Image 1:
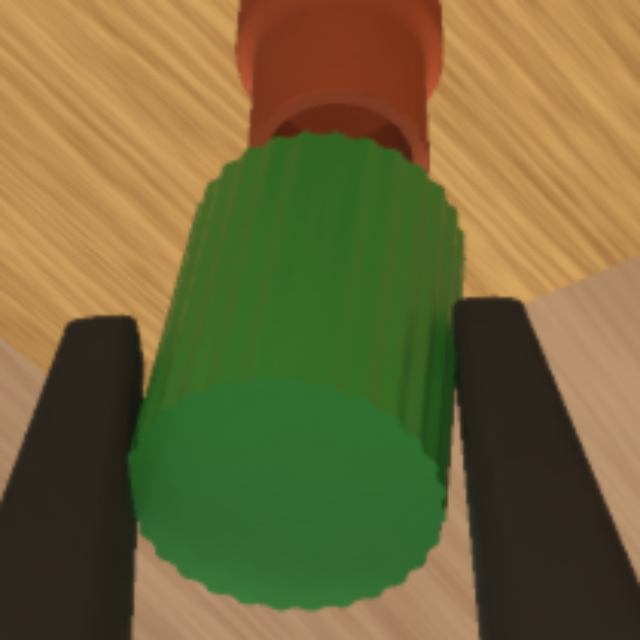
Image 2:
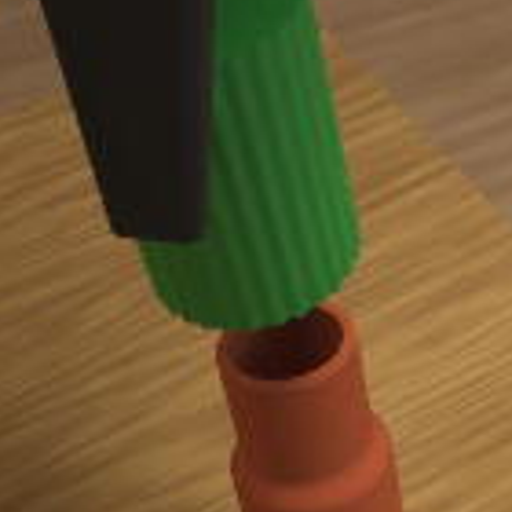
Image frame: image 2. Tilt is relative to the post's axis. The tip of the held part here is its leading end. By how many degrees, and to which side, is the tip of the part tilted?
3° to the right
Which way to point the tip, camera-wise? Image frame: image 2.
Toward the camera.
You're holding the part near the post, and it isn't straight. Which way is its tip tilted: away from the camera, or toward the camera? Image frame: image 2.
away
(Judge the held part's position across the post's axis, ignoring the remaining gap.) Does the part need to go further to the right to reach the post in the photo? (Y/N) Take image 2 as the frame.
Y
